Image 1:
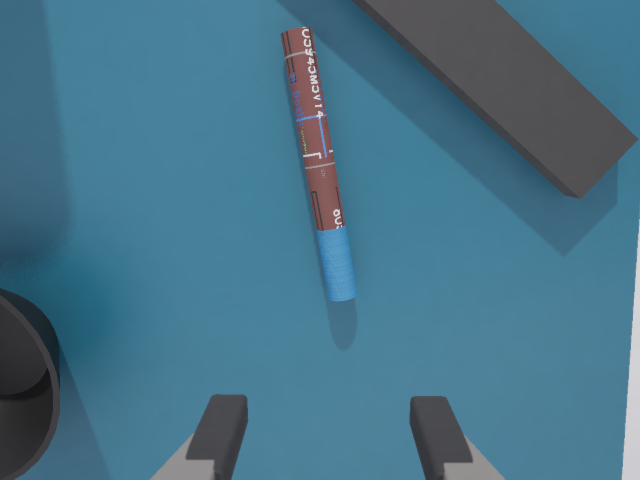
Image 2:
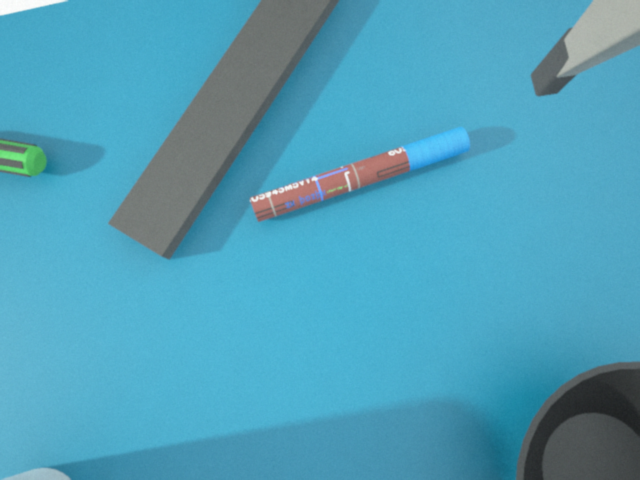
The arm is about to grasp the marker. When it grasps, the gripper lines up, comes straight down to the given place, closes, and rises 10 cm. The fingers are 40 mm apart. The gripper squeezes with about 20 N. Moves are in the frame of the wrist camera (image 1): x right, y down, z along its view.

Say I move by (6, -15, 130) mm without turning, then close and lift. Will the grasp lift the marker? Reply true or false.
false
